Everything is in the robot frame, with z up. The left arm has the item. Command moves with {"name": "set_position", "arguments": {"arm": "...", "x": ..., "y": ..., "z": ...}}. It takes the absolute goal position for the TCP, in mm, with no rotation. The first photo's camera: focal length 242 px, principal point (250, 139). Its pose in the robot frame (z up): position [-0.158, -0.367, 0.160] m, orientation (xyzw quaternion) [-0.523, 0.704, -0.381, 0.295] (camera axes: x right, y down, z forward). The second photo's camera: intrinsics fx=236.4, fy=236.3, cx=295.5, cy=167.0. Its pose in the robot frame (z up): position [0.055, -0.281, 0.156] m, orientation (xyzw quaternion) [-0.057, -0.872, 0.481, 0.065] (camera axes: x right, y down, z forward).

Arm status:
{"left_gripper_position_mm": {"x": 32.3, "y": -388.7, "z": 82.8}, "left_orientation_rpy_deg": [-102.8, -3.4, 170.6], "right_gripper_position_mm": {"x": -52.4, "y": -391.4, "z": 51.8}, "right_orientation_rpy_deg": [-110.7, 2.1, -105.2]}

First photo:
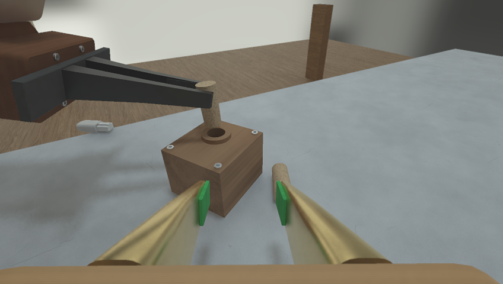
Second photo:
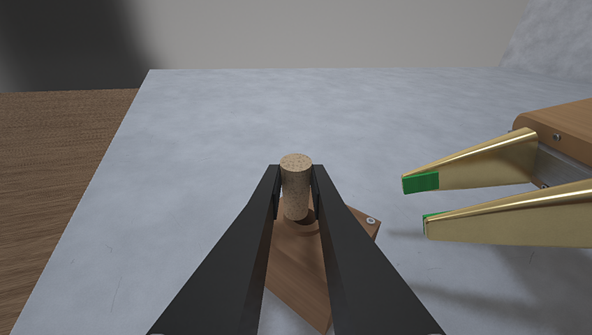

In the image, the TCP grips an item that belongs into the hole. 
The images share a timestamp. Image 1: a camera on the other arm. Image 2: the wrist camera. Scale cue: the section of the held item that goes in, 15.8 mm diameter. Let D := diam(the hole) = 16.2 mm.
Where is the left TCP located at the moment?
{"x": 32.3, "y": -388.7, "z": 82.8}
